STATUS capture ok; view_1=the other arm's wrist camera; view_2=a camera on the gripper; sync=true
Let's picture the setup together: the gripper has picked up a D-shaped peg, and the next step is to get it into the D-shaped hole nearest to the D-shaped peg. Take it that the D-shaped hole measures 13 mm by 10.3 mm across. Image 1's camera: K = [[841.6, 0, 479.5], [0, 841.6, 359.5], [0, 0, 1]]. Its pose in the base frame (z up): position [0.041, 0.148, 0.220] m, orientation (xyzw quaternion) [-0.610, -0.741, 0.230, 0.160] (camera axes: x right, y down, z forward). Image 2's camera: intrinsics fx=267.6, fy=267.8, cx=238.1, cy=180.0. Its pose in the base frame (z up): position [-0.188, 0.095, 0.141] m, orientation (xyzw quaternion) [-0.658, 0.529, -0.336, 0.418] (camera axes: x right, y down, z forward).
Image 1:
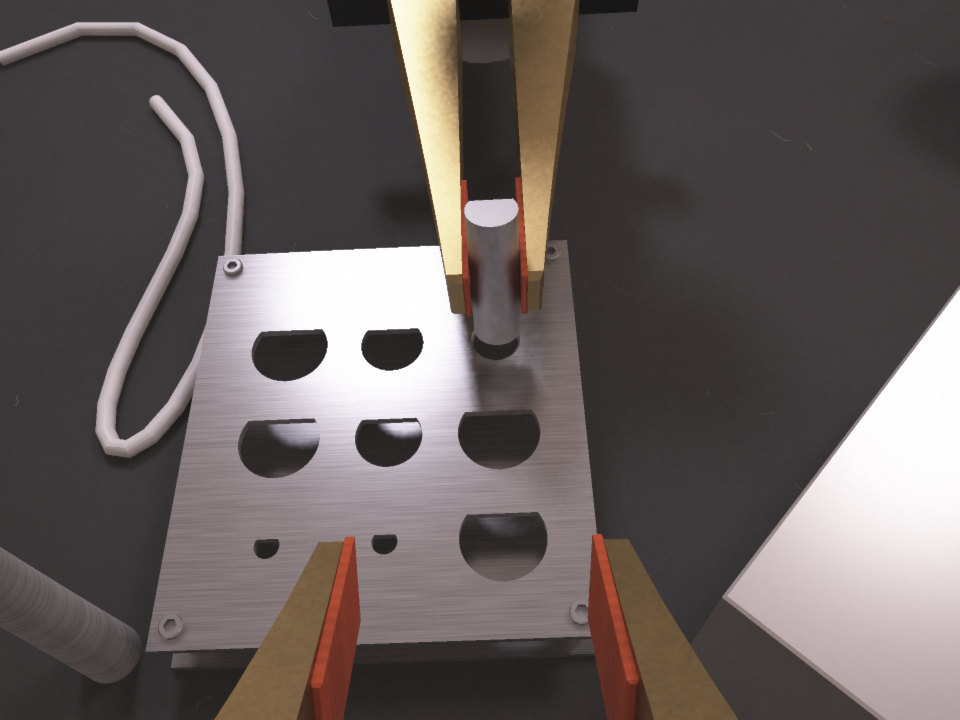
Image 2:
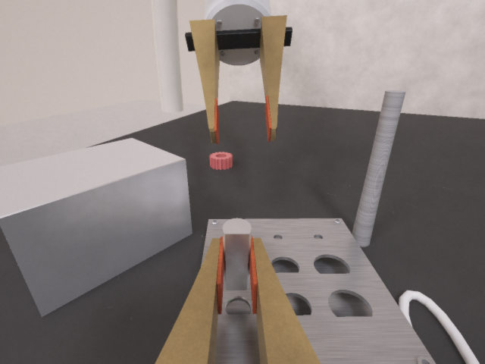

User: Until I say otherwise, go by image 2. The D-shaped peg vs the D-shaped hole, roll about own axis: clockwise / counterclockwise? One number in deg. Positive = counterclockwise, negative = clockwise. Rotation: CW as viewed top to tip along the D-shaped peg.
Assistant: 0
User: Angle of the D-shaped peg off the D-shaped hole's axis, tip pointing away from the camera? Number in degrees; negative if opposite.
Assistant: +9
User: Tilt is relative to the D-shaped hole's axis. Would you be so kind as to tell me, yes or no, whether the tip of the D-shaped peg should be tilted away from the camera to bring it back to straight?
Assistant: No
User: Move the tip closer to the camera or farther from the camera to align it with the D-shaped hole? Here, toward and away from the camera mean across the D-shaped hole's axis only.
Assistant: Closer
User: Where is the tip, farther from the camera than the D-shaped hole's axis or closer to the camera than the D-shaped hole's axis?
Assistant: Farther
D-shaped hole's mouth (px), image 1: x=495, y=339
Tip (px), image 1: x=497, y=327
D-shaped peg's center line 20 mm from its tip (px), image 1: x=494, y=273
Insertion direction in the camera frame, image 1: [0.04, 0.54, 0.84]
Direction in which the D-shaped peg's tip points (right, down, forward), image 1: [0.05, 0.66, 0.75]
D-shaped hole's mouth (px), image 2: x=238, y=307
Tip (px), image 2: x=236, y=284
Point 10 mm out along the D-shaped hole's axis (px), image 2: x=238, y=293
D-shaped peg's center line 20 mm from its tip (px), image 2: x=236, y=258
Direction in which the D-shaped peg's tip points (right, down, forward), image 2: [-0.01, 0.83, 0.56]
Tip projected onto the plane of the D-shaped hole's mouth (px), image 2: x=236, y=300
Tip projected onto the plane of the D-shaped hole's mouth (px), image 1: x=498, y=351
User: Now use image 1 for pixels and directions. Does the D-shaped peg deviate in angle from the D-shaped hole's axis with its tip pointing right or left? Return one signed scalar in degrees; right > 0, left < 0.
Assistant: 0
